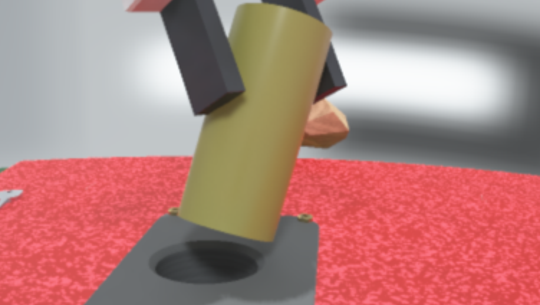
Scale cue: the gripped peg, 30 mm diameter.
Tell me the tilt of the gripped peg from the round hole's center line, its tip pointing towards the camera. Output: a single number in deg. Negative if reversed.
13
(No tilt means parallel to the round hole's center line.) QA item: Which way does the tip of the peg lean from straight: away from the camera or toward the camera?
The tip leans 13° toward the camera.
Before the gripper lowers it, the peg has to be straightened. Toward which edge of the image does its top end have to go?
Left
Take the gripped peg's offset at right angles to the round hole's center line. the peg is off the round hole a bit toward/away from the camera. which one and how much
away, 5 mm
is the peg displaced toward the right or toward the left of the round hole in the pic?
toward the right
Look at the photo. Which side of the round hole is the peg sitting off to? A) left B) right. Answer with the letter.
B
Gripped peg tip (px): x=225, y=227
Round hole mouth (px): x=206, y=260
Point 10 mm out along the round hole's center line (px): x=206, y=228
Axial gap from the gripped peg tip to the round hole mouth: 8 mm
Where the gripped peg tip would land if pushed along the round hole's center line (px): x=225, y=253
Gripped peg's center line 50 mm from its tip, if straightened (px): x=225, y=60
